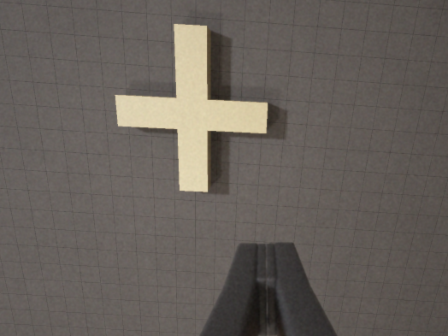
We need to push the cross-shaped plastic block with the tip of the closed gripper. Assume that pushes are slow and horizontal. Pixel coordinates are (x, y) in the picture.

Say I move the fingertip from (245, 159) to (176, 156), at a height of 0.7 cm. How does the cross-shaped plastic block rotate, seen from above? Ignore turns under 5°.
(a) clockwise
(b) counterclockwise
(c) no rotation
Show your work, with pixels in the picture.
In the picture, it goes mostly left.
The center of mass is at (194, 113).
The push's line passes below the center of mass.
Pushing left, below the center of mass, turns it clockwise.
Answer: a
